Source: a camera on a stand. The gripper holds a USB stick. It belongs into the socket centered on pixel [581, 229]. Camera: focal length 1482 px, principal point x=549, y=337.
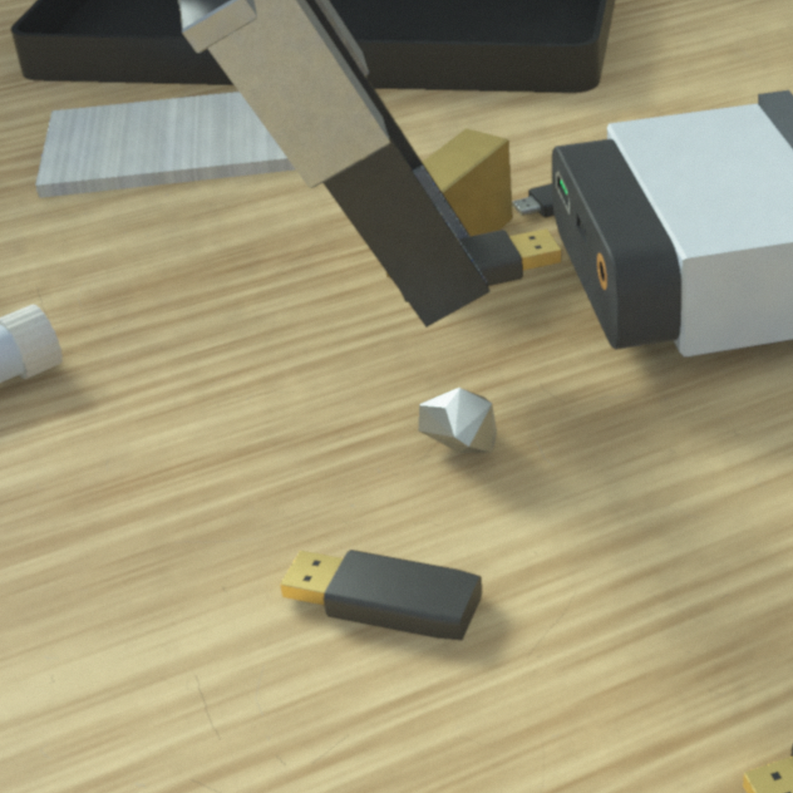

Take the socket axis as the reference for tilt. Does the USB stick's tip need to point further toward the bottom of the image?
Yes
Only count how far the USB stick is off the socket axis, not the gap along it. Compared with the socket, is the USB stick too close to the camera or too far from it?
Too close
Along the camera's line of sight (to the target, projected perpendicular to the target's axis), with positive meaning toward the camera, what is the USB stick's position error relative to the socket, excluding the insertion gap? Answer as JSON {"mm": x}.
{"mm": 10}
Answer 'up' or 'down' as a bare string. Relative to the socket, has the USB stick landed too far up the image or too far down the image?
down
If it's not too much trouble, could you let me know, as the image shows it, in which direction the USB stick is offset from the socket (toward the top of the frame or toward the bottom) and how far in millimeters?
Toward the bottom of the frame, 3 mm
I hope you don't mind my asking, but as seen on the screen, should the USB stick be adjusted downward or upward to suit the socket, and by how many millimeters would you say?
Upward, 3 mm
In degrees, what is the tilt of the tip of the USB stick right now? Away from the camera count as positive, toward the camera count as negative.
+5°
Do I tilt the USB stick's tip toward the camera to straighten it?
Yes.
